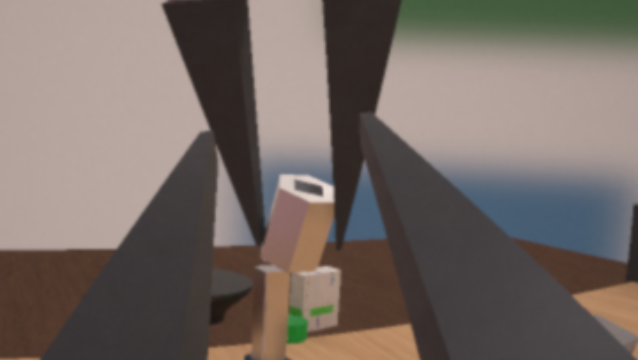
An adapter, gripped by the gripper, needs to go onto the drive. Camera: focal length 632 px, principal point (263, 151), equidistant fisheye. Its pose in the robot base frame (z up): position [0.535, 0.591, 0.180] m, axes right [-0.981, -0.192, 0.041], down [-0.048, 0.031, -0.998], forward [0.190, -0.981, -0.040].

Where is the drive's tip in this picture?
(272, 268)
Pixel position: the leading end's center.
(288, 257)
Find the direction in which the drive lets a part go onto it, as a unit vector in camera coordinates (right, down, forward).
[-0.04, 1.00, 0.04]
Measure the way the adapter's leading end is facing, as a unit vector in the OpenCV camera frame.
[-0.24, 0.91, 0.33]
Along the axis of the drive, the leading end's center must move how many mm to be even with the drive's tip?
5.9 mm
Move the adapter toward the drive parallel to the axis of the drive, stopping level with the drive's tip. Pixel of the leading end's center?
(287, 269)
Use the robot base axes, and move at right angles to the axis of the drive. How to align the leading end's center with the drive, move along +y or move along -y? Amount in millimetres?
Can't tell exactly from this view: somewhere between 2.0 mm -y and 11.0 mm +y. I'd look again from closer, or from another side.
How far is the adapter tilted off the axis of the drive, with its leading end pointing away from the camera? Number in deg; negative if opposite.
17
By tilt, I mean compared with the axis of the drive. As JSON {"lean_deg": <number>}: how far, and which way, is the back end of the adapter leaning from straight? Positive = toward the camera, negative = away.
{"lean_deg": 17}
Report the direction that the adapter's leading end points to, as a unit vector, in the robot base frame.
[0.25, -0.25, -0.94]
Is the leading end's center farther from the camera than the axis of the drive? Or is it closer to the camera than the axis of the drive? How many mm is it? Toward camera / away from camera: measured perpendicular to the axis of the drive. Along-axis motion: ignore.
Unclear from this view: probably between 7.0 mm closer and 9.0 mm farther. A closer look or another angle would help.
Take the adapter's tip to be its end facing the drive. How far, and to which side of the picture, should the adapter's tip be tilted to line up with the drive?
12° to the right
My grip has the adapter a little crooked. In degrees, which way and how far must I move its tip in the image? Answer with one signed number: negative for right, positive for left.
-12°
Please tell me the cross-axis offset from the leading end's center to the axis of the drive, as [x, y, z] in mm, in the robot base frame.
[7.2, 0.0, 0.0]
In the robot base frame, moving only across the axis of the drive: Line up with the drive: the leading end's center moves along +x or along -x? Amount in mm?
+x, 7.2 mm
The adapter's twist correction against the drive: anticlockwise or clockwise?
The twist correction is anticlockwise.
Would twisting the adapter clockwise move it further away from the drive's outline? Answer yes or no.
Yes
